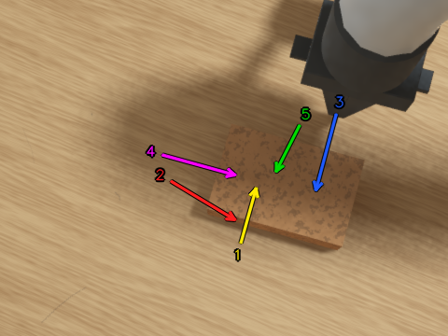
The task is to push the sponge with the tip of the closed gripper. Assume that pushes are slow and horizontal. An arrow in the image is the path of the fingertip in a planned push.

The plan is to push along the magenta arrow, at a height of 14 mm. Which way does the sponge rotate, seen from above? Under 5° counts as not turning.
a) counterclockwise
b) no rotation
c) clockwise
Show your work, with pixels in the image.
The push goes from (162, 155) to (234, 174).
In the image, it goes mostly right.
The center of mass is at (284, 187).
The push's line passes through the center of mass.
Pushing right, through the center of mass, slides it with almost no turn.
Answer: b
